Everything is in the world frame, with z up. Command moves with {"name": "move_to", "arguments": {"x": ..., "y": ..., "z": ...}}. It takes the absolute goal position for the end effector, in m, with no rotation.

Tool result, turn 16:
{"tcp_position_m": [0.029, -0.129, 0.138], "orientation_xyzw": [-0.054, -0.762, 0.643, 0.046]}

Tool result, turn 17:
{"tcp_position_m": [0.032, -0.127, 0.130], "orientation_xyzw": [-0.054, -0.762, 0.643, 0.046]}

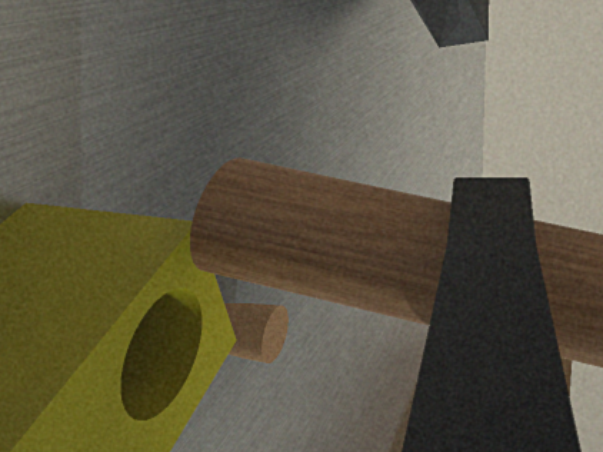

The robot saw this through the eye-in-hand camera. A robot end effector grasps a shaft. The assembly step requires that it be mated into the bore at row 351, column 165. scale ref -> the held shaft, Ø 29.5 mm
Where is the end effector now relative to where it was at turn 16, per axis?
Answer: [0.003, 0.002, -0.008]
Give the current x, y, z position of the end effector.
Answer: [0.032, -0.127, 0.130]
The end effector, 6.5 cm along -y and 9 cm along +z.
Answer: {"name": "move_to", "arguments": {"x": 0.032, "y": -0.192, "z": 0.220}}
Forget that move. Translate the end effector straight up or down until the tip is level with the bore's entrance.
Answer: {"name": "move_to", "arguments": {"x": 0.032, "y": -0.127, "z": 0.122}}
